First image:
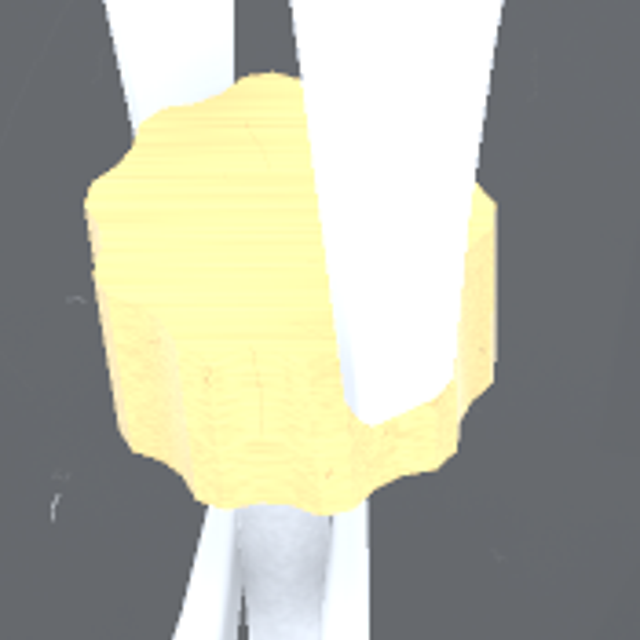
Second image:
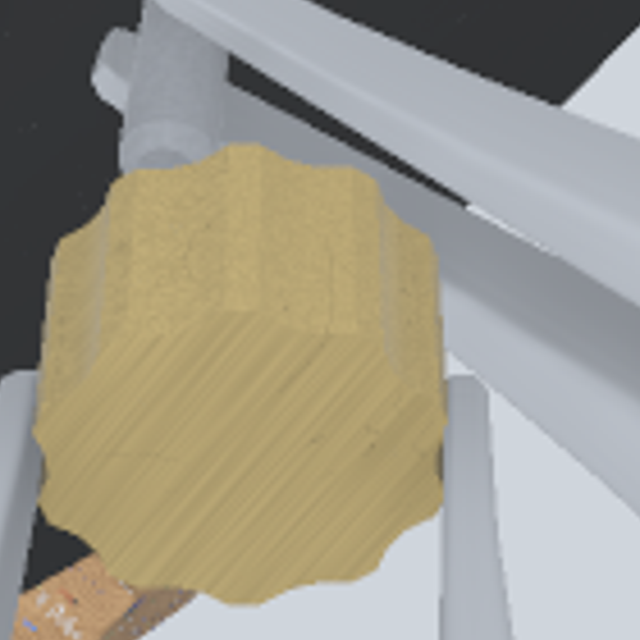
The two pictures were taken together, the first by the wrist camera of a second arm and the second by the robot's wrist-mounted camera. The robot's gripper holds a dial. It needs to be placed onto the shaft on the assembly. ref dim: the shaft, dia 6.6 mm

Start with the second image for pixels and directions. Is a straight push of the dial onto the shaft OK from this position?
Not yet. Swing the dial's tail end 3 deg left, pivoting on its leading end. Shift the dial 6.1 mm left. Then push it straight on.
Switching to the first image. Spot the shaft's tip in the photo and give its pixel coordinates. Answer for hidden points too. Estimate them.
(276, 417)
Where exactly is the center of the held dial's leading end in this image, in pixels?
(302, 360)
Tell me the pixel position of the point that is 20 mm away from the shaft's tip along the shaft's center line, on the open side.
(258, 196)
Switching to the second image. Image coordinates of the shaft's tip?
(165, 171)
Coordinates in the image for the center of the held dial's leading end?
(246, 293)
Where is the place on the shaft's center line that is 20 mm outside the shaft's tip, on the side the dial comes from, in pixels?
(132, 389)
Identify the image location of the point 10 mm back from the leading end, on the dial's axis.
(243, 414)
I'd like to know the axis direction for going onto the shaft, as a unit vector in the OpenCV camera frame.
[0.00, -0.50, 0.86]
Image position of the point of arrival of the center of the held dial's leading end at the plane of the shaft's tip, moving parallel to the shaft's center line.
(257, 180)
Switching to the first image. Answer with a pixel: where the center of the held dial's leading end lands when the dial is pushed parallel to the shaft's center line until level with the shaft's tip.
(310, 478)
